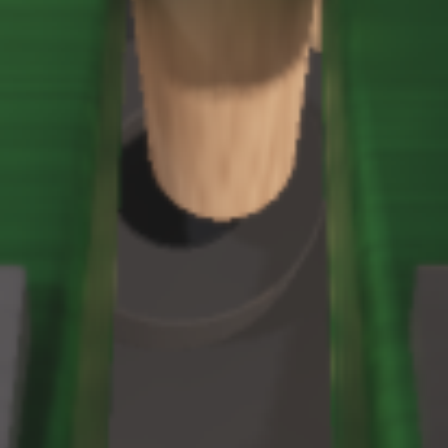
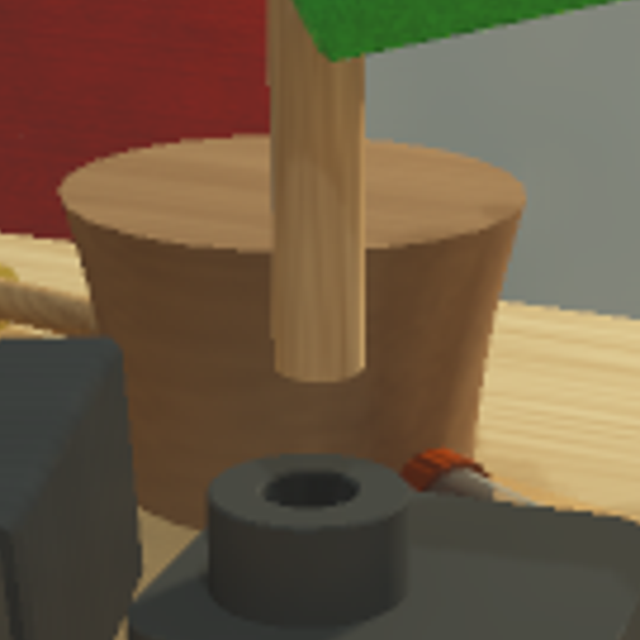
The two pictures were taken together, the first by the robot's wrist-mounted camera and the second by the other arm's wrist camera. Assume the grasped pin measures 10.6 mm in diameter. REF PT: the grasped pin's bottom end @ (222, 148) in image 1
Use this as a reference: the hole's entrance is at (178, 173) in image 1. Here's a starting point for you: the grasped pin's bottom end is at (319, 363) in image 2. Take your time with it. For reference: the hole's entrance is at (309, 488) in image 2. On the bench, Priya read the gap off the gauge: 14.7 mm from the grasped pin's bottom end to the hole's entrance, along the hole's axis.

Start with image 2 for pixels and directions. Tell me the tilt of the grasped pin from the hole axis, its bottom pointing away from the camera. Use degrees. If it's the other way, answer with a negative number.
5

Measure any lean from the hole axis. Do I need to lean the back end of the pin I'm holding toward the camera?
No.

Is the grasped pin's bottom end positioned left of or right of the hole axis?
right

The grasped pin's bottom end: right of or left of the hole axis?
right

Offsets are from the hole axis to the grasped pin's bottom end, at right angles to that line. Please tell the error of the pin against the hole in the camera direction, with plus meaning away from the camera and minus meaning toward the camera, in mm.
+2.3 mm
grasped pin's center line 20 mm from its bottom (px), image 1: (223, 66)
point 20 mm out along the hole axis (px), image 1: (199, 106)
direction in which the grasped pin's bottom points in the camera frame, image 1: [-0.06, 0.34, 0.94]
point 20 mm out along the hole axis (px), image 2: (307, 325)
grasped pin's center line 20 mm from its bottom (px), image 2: (318, 200)
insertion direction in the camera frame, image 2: [-0.03, 0.93, 0.38]
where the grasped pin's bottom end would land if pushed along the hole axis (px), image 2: (320, 481)
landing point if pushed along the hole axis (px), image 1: (205, 193)
